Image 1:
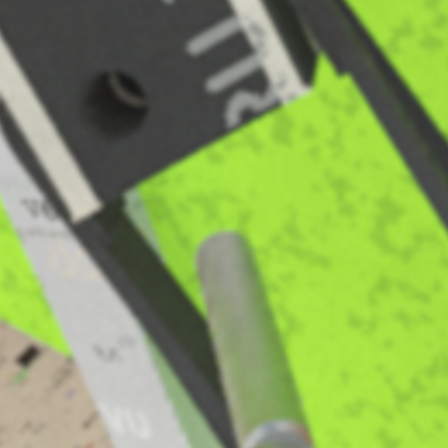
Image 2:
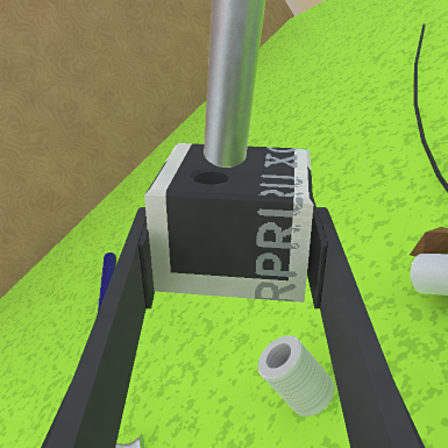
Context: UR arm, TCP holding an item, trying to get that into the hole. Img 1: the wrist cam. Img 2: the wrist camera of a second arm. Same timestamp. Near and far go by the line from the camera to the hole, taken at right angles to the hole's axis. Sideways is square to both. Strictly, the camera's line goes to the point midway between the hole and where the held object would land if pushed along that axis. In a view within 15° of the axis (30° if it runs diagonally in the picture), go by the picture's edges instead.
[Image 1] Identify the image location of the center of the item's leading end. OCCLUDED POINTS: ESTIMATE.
(224, 257)
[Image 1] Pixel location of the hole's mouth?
(115, 106)
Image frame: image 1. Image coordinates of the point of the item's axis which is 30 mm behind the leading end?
(263, 395)
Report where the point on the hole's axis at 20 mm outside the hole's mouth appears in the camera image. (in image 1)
(85, 146)
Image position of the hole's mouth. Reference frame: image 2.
(211, 175)
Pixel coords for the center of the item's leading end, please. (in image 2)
(224, 157)
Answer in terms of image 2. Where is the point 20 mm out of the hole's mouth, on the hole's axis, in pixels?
(209, 79)
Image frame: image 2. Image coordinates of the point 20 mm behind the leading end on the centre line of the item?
(235, 39)
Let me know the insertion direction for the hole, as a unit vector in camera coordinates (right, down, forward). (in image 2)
[0.00, 0.88, 0.48]
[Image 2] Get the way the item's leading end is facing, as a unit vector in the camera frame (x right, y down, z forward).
[-0.08, 0.72, 0.69]
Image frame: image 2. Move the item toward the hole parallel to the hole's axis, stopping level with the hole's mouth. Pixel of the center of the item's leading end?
(224, 218)
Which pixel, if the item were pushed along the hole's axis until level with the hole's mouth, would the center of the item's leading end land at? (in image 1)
(233, 228)
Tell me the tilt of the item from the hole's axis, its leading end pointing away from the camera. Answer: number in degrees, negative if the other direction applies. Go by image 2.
+15
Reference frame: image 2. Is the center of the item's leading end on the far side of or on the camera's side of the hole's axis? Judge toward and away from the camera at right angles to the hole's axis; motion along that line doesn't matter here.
camera's side
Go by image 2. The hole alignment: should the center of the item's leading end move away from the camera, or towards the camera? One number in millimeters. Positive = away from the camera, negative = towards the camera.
+19.1
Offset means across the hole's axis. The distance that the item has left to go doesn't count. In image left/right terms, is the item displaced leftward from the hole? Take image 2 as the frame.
No
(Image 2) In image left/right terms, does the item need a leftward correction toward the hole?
Yes
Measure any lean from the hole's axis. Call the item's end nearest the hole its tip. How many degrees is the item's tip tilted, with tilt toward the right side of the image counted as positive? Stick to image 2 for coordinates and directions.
-4°
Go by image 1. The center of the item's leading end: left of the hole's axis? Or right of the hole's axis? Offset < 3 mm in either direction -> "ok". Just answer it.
right
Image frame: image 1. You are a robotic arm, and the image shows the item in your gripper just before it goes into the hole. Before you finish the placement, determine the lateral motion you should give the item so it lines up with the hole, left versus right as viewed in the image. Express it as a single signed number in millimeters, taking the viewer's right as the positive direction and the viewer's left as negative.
-18.4 mm
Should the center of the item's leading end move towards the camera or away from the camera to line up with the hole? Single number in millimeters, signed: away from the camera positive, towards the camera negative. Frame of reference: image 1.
-5.6
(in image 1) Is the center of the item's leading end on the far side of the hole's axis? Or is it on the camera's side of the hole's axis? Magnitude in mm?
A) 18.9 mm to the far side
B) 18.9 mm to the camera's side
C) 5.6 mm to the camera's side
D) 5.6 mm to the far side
D
